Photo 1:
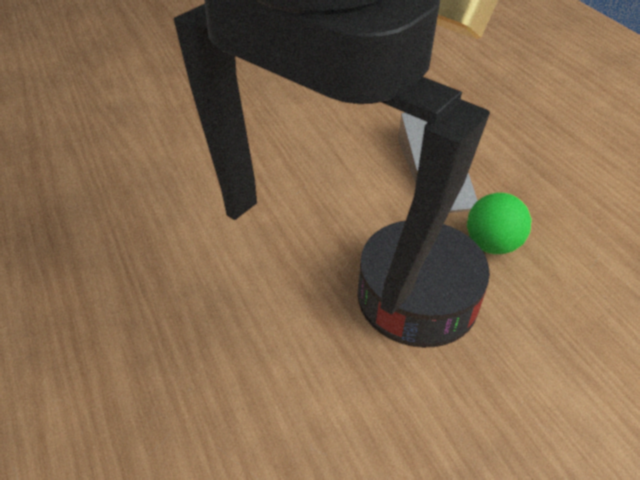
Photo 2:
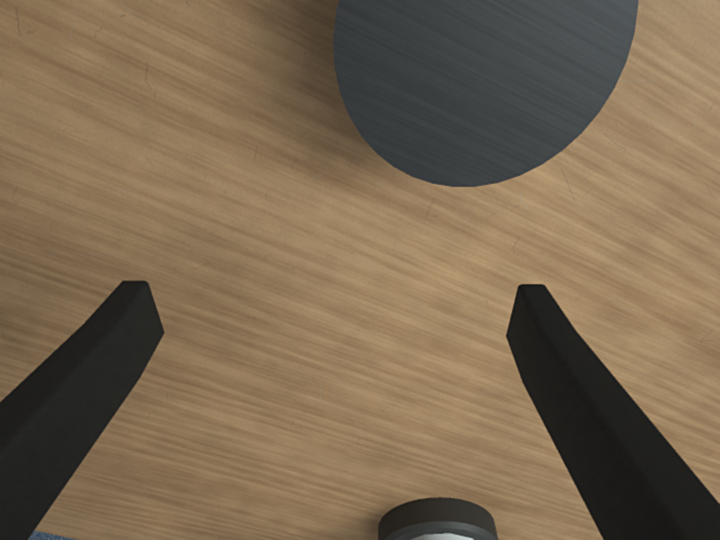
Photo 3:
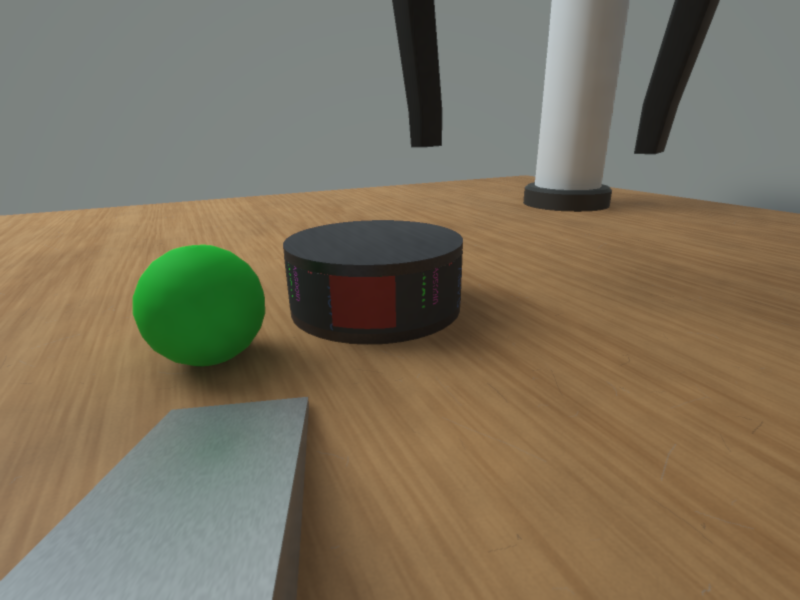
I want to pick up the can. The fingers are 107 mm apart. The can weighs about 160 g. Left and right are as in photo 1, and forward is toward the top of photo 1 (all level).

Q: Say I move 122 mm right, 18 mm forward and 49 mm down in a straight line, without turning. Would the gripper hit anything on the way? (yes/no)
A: yes
